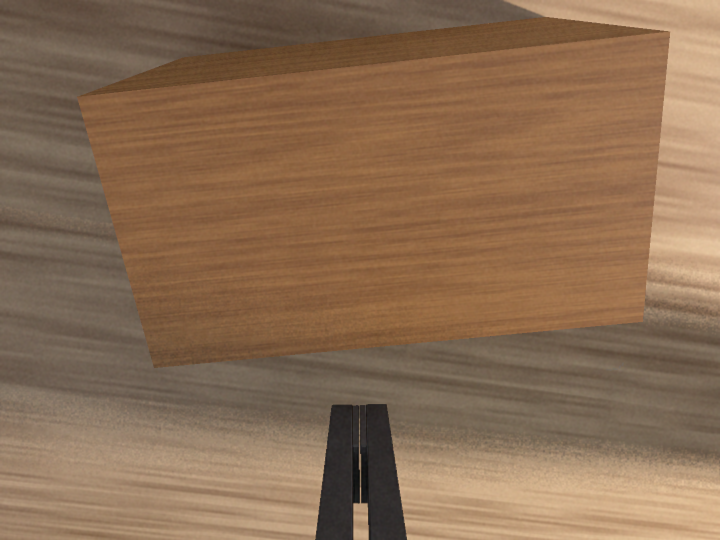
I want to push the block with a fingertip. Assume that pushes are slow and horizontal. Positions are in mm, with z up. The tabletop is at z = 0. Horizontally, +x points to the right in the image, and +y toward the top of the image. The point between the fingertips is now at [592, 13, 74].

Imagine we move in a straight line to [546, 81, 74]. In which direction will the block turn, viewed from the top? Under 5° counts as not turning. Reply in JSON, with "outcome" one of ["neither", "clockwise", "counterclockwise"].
{"outcome": "clockwise"}

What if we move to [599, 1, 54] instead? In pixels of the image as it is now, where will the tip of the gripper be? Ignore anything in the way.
[380, 421]

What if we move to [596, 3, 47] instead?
[370, 404]
